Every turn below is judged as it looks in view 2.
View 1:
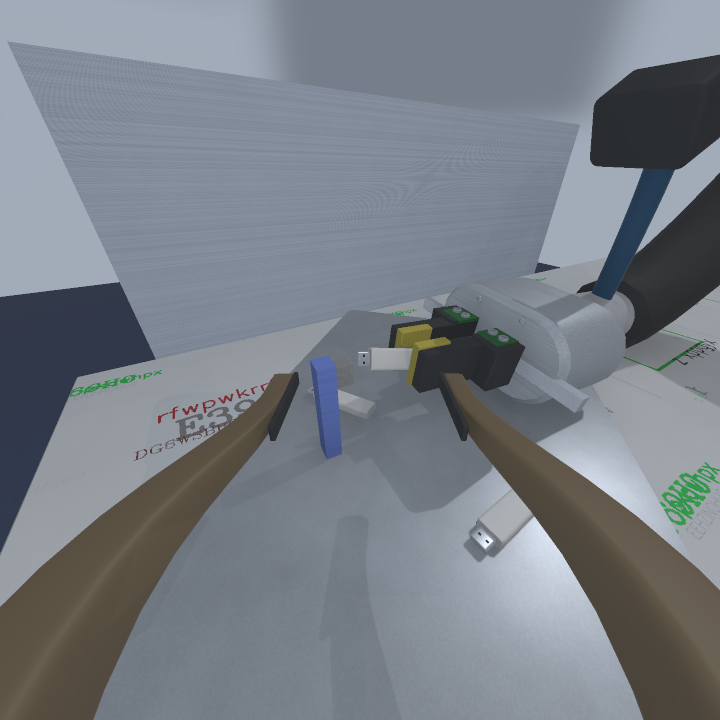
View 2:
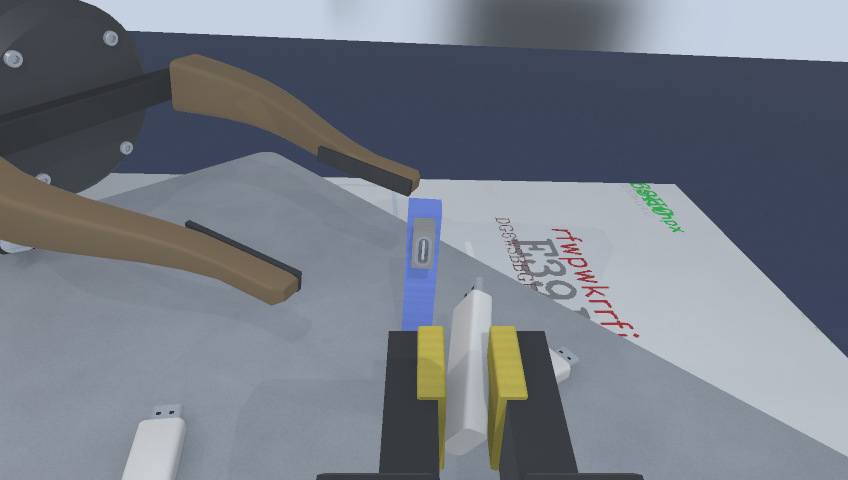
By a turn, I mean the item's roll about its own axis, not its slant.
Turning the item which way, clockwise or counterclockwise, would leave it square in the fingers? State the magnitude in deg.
Counterclockwise, 29.5°

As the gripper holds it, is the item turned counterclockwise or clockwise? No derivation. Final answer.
Clockwise
